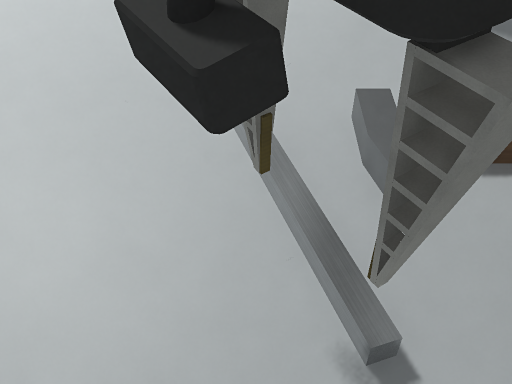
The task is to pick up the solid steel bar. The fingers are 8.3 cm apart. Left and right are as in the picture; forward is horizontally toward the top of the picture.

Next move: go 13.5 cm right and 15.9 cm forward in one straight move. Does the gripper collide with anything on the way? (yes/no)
no
